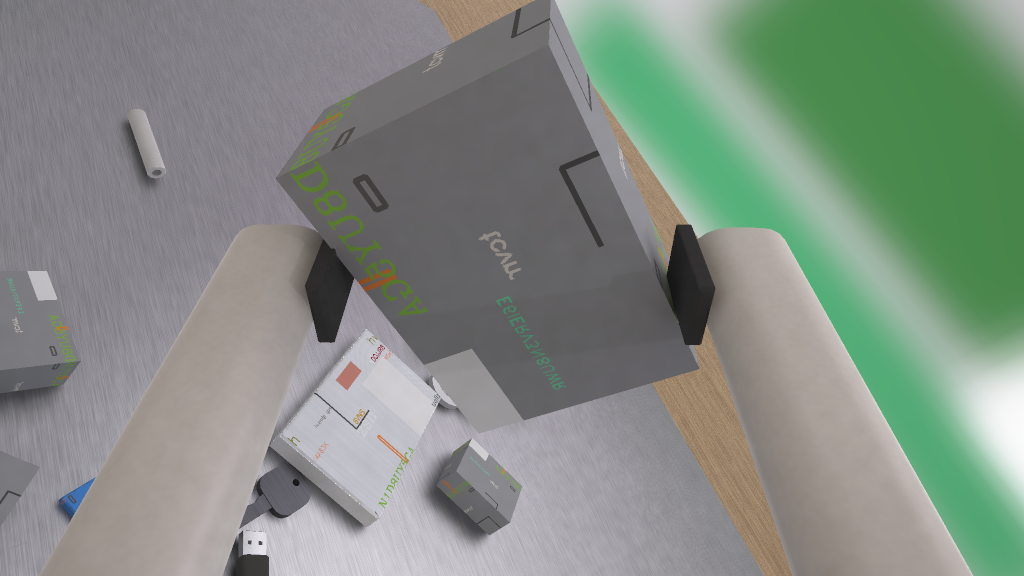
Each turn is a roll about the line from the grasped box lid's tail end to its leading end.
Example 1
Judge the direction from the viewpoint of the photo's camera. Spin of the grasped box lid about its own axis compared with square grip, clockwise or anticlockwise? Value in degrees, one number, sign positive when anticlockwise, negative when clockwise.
27

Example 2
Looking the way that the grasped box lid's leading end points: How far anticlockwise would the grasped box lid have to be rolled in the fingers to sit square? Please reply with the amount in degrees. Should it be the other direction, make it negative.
-27

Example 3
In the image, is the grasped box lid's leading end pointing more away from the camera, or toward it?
Away

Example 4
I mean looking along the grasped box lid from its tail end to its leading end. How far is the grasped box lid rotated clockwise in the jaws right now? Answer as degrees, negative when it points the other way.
-27
